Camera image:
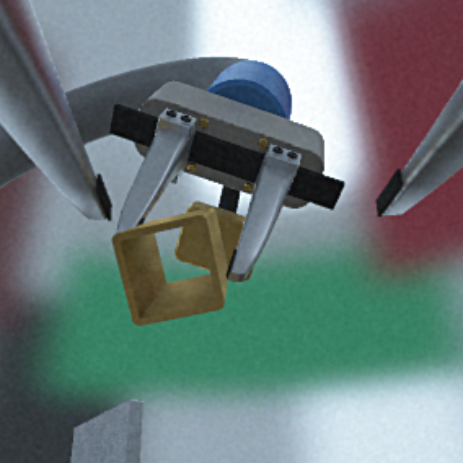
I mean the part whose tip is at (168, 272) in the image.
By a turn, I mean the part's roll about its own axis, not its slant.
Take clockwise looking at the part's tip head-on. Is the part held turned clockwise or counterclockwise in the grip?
Counterclockwise
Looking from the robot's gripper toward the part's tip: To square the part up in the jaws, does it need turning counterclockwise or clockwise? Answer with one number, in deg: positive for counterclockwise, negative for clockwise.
31
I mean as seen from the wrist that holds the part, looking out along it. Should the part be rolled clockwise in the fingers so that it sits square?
No
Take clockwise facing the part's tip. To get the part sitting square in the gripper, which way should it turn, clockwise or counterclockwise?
Clockwise
